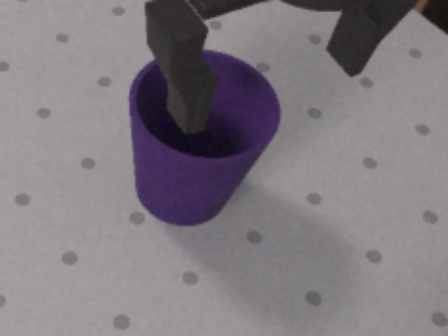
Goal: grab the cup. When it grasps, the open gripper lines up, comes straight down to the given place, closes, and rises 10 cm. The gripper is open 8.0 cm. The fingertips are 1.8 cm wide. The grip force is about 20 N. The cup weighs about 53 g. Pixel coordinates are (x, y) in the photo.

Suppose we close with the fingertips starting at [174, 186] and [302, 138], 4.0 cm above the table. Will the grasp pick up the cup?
No.
